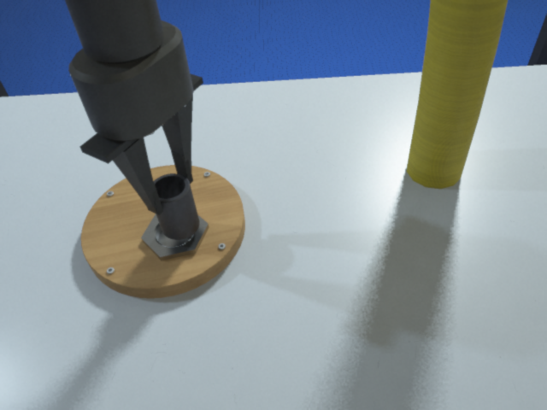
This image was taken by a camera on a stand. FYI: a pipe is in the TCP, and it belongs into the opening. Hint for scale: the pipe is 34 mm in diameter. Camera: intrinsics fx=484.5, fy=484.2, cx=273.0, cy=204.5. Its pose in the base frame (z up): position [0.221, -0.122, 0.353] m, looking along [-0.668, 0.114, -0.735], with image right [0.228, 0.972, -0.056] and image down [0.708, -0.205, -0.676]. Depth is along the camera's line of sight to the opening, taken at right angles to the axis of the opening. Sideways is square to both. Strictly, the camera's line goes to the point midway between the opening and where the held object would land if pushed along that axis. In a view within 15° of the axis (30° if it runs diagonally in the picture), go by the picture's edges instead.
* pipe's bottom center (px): (180, 224)
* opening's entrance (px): (174, 230)
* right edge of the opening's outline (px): (193, 224)
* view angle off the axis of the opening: 42°
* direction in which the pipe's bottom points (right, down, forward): [0.06, 0.68, 0.74]
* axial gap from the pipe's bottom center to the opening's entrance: 7.8 mm
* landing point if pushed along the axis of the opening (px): (182, 230)
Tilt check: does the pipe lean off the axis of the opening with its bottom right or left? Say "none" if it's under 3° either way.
none
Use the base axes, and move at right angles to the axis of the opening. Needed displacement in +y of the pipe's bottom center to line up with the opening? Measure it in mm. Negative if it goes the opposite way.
-6.6
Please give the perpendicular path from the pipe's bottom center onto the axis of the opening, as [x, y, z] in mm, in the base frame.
[-1.8, -6.6, 0.0]
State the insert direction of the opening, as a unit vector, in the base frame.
[0.00, 0.00, -1.00]
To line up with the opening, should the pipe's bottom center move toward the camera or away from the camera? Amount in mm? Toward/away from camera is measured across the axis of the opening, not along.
2.6 mm away
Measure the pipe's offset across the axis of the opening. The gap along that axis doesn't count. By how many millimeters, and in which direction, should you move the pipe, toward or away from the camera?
2.6 mm away from the camera
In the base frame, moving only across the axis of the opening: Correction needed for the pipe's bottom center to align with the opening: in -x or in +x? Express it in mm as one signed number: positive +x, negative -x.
-1.8
